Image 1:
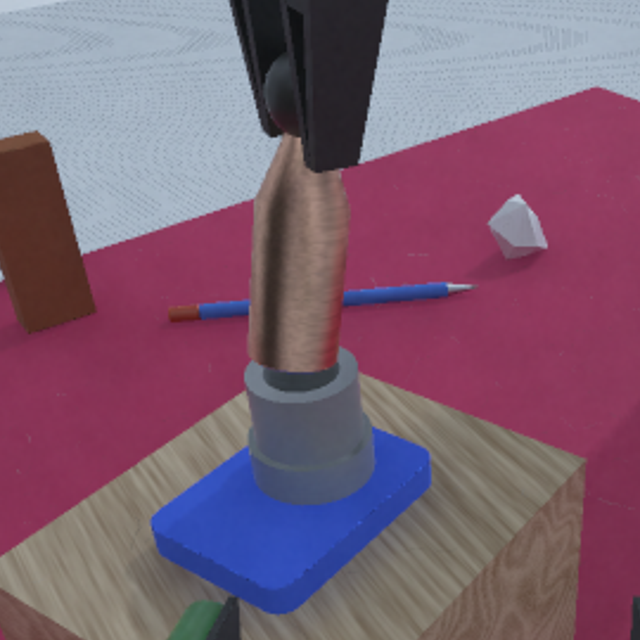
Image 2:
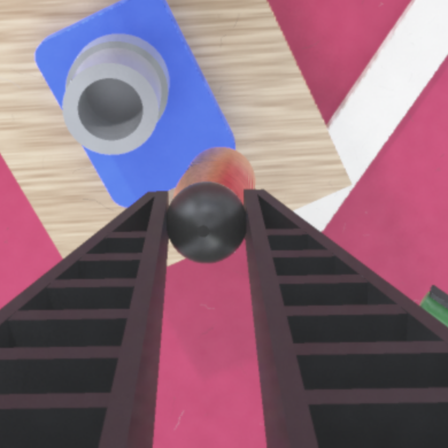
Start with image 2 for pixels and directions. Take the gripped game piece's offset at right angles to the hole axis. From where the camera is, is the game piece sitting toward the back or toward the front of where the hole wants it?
back

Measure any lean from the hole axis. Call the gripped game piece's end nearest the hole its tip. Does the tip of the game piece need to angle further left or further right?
Further left

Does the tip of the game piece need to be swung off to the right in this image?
No.

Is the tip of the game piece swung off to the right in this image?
Yes.

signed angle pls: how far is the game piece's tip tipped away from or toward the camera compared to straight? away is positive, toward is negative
+12.4°

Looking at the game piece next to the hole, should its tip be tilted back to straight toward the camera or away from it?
Its tip should be tilted back toward the camera.

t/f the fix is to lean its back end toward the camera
false

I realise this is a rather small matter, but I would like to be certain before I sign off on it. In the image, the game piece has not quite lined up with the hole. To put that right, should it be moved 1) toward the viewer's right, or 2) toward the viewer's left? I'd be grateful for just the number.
2

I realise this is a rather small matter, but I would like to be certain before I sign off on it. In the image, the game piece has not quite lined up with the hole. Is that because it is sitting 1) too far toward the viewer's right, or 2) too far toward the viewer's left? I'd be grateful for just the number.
1

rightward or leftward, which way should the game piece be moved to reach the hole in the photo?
leftward
